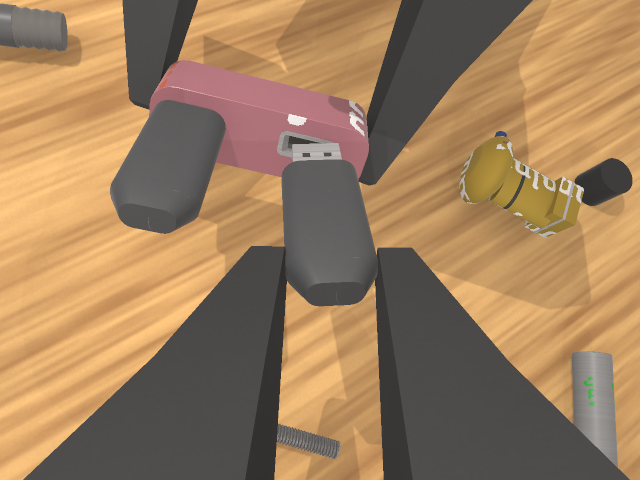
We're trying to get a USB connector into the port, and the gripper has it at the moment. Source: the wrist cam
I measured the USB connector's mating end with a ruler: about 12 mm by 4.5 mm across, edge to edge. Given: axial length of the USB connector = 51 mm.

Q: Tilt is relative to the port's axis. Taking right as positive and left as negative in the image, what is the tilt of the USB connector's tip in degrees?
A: -6.0°
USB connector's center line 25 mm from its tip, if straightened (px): (311, 209)
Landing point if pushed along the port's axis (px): (315, 149)
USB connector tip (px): (315, 150)
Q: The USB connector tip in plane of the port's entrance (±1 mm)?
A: Yes
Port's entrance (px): (306, 148)
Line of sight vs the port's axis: 30.8°
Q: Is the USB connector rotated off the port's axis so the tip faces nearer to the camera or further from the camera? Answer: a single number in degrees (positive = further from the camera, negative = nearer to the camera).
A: 0.9
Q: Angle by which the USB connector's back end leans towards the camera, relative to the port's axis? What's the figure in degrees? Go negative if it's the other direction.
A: 0.9
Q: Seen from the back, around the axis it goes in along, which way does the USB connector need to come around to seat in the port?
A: Clockwise
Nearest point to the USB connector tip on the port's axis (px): (306, 150)
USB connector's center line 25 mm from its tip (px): (323, 208)
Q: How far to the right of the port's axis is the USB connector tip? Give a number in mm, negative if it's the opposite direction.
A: 2.3
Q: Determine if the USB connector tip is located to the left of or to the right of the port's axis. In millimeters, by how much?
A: 2.3 mm right
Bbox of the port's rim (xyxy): [280, 134, 332, 162]
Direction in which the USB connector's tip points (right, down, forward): [-0.08, -0.65, 0.75]
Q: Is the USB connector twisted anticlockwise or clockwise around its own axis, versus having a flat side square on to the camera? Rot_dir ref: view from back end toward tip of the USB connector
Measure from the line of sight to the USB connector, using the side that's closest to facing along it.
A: Clockwise
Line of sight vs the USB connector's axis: 30.7°
